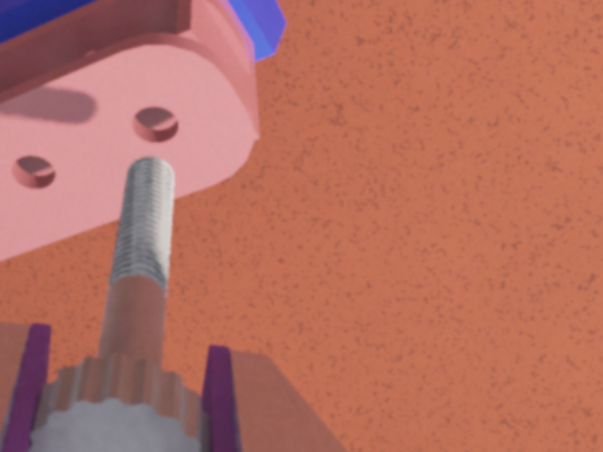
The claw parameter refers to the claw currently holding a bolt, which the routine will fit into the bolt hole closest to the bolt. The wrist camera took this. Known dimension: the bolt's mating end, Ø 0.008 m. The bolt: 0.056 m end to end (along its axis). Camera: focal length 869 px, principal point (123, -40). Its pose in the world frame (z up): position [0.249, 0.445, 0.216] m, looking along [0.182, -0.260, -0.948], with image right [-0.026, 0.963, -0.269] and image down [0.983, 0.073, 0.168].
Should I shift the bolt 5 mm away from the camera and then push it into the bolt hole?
No. Swing the bolt's tail end 12° away from the camera, pivoting on its leading end. Then make that move, and push it straight in.

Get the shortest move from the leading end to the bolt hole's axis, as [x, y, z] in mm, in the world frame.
[4.9, -0.6, -1.6]

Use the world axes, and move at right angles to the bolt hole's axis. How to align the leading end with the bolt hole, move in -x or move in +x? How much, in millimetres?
+x, 5 mm
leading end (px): (150, 176)
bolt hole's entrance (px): (155, 125)
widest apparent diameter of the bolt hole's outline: 47 px
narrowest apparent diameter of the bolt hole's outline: 36 px
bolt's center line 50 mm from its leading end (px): (121, 428)
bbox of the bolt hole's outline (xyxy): [132, 106, 178, 143]
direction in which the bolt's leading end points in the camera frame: [0.09, -0.30, 0.95]
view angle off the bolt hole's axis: 40°
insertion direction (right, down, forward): [0.09, -0.49, 0.87]

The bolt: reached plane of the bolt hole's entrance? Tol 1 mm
no
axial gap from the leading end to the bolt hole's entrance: 19 mm
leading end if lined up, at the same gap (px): (148, 199)
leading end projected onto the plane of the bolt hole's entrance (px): (157, 102)
